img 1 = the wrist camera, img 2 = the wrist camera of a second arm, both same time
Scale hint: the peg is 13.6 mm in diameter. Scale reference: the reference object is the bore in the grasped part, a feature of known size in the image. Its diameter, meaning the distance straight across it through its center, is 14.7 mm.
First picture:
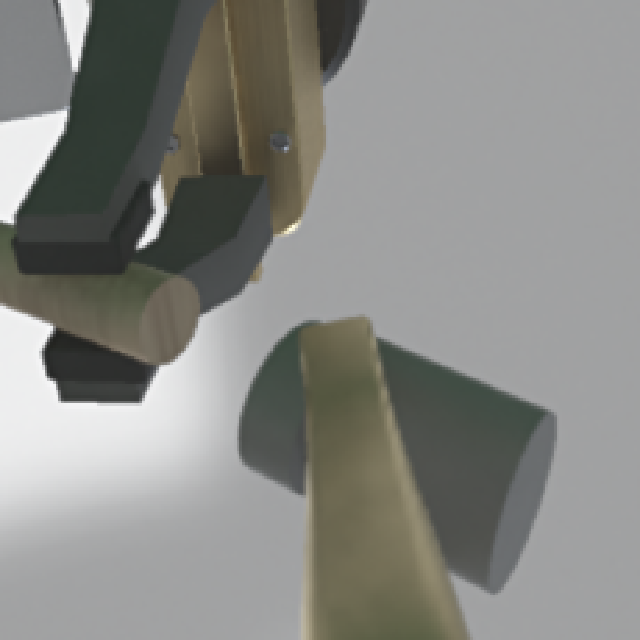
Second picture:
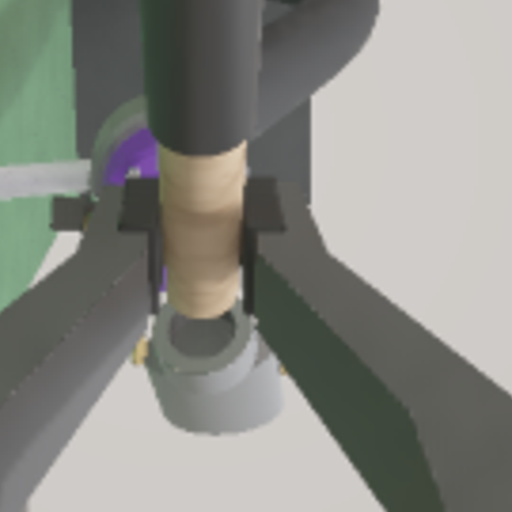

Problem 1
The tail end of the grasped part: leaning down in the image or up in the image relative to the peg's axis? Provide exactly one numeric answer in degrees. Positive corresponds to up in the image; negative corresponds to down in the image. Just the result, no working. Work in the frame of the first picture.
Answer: -5
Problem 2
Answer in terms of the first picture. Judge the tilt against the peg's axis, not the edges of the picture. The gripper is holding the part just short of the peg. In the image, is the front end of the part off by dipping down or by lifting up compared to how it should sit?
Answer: up
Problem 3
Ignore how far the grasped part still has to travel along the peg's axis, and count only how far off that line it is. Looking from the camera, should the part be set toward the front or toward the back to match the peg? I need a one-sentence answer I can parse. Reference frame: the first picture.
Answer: It should be set toward the back.
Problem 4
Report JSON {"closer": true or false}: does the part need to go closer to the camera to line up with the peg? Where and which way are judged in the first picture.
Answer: {"closer": false}
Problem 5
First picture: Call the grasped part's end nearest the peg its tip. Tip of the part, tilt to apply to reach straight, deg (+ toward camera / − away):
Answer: -7°
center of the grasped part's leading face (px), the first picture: [284, 395]
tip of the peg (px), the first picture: [170, 322]
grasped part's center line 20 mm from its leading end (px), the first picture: [414, 457]
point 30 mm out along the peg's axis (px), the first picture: [336, 380]
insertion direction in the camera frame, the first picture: [-0.77, -0.31, 0.56]
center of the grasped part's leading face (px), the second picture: [201, 328]
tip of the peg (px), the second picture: [201, 286]
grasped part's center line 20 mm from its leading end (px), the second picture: [214, 374]
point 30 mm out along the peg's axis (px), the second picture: [201, 364]
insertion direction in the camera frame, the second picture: [-0.01, -0.66, -0.75]
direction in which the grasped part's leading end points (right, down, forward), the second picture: [-0.16, -0.68, -0.72]
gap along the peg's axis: 25.9 mm
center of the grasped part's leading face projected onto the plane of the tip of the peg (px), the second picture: [201, 258]
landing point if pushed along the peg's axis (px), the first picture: [142, 342]
